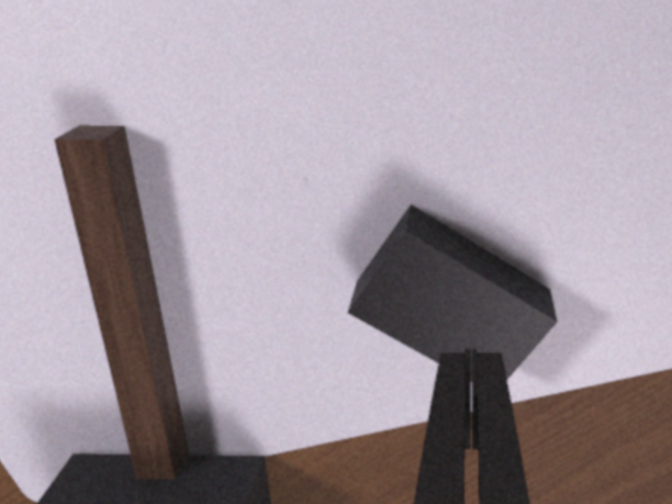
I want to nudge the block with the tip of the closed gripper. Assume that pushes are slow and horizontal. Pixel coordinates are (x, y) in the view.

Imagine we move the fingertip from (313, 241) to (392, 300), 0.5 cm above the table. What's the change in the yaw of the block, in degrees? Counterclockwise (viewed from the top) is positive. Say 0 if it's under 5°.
21
